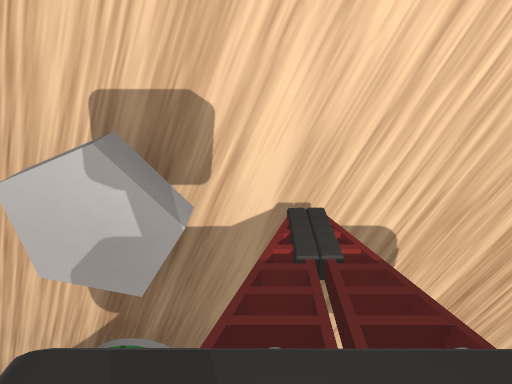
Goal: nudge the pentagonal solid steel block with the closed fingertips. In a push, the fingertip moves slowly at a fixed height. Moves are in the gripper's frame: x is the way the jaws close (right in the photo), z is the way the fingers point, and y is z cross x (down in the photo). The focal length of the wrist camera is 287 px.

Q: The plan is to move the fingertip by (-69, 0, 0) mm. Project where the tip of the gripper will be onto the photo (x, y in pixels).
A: (147, 218)

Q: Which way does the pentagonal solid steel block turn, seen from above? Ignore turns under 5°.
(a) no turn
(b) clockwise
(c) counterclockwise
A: a
